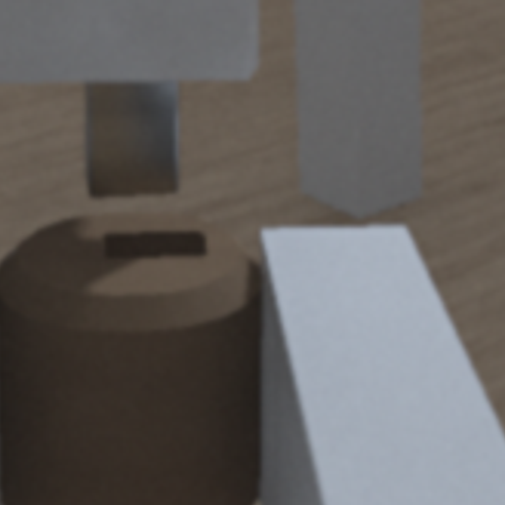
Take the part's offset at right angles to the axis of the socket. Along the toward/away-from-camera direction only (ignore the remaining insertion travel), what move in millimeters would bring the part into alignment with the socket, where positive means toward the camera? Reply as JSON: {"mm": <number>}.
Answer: {"mm": 2}
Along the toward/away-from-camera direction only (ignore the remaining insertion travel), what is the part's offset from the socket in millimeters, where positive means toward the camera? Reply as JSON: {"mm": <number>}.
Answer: {"mm": -2}
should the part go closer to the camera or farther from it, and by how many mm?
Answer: closer to the camera, 2 mm
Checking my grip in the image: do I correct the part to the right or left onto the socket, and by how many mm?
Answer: Right, 1 mm
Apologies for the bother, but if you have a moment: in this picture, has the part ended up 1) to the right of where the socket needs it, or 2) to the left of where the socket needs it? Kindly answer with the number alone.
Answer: 2
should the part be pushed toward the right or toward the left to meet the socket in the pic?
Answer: toward the right
